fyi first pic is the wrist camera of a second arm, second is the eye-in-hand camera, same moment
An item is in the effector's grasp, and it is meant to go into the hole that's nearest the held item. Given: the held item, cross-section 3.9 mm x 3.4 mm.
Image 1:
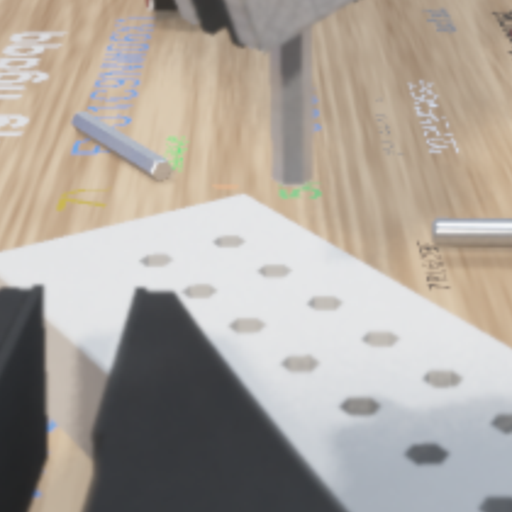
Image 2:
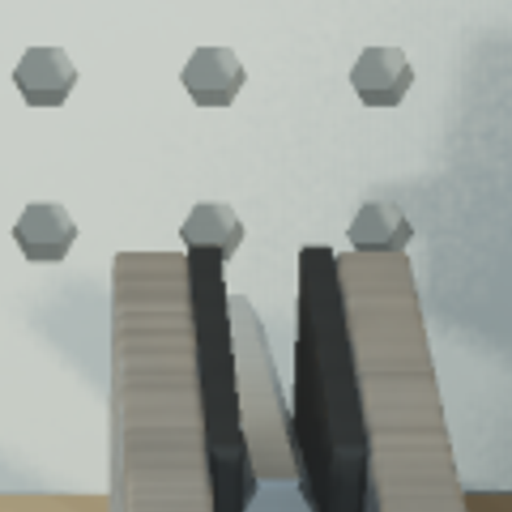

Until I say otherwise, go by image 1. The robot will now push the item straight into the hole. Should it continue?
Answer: Yes. It's lined up and straight, so guide it straight in.
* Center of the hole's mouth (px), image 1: [300, 363]
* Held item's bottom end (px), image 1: [292, 180]
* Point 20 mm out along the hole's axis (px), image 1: [297, 175]
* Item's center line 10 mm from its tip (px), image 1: [291, 78]
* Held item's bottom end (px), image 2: [227, 324]
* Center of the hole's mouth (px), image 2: [212, 232]
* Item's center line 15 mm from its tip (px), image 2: [249, 408]
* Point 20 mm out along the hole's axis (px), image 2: [237, 323]
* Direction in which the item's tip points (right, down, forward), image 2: [0.00, -0.09, 1.00]
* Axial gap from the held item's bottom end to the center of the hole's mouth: 19 mm
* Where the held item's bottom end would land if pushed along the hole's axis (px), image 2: [204, 236]
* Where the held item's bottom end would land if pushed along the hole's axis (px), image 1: [295, 362]
